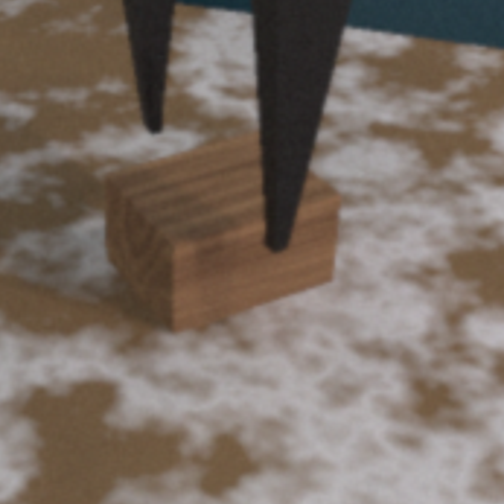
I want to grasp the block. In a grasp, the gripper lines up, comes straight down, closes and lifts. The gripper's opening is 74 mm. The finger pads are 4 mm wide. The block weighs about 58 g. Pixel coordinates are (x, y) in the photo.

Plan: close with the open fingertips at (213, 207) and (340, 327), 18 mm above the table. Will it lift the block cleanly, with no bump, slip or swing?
No.
